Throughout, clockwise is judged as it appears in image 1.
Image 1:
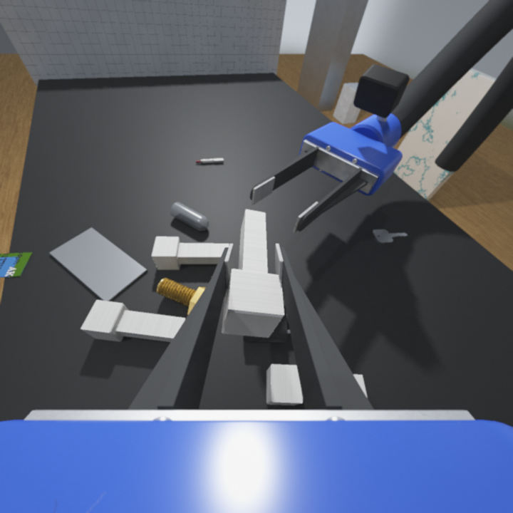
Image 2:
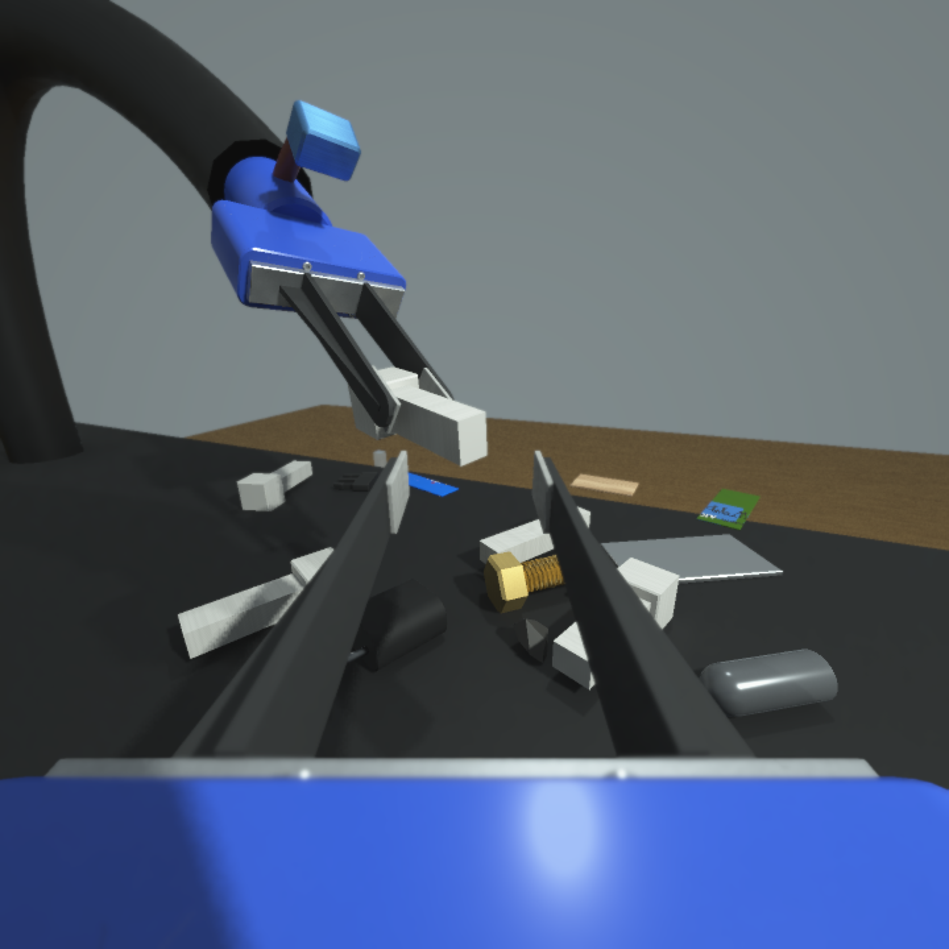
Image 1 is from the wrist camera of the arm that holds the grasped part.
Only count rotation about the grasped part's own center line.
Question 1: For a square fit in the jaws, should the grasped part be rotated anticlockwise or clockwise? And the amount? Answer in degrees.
Anticlockwise, 13°

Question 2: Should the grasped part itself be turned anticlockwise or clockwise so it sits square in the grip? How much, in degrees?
Anticlockwise, 13°
